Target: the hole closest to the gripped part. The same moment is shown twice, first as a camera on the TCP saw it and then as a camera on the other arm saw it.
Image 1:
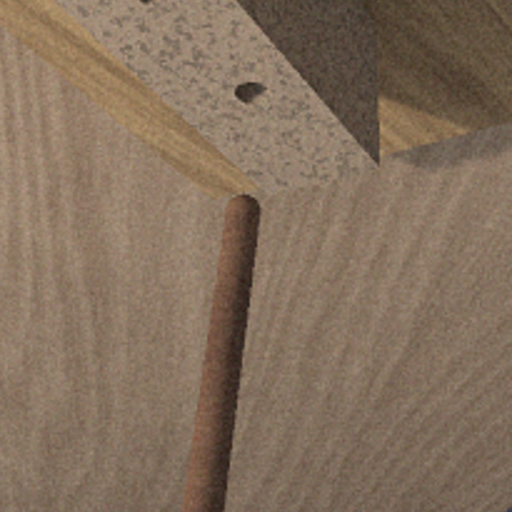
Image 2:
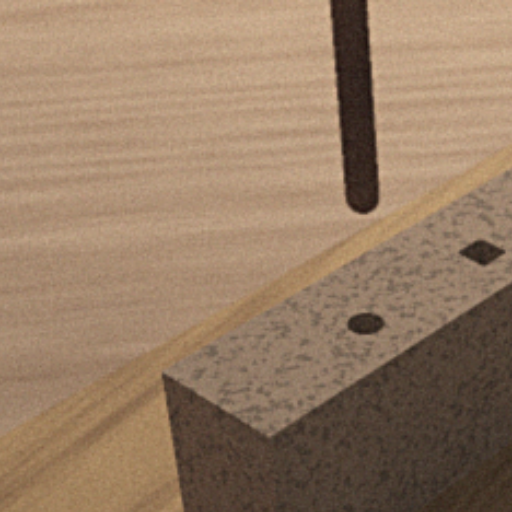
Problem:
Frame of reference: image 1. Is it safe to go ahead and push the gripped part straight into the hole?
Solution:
Not yet. Tilt the gripped part's rear end 3 degrees right, pivoting on its tip. Shift the gripped part 0.5 mm away from the camera. Then push it straight in.
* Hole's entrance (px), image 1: [252, 93]
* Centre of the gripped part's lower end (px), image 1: [245, 196]
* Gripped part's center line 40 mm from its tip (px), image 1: [205, 494]
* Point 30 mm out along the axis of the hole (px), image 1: [239, 275]
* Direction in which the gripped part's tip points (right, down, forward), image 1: [0.00, -0.83, 0.55]
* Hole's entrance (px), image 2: [365, 323]
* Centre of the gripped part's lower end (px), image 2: [363, 211]
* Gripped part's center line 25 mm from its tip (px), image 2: [350, 32]
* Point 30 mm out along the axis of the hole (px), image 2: [355, 133]
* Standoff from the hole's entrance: 18.2 mm
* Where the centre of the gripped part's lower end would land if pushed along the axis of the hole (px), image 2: [369, 323]
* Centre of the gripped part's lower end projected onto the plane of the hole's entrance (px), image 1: [252, 91]
